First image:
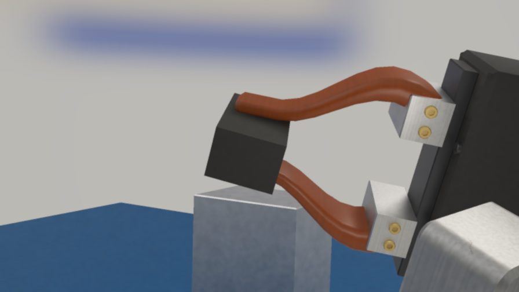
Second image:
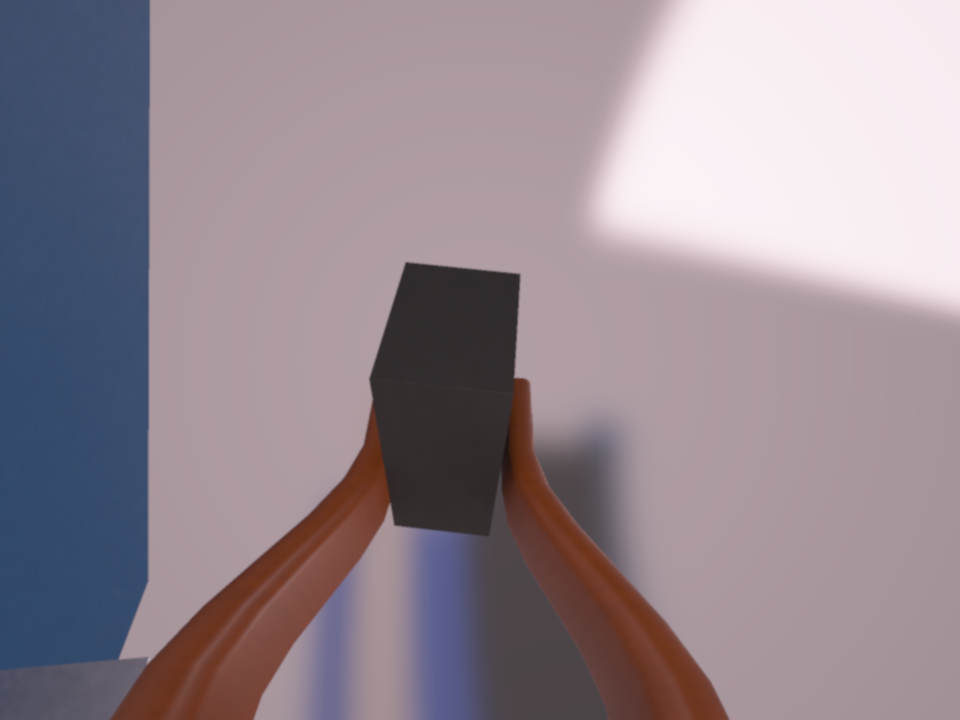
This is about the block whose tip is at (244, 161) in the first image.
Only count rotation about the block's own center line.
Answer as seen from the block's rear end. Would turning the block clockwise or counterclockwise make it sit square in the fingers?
Clockwise
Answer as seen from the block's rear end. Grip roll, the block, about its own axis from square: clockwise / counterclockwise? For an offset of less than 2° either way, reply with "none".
Counterclockwise
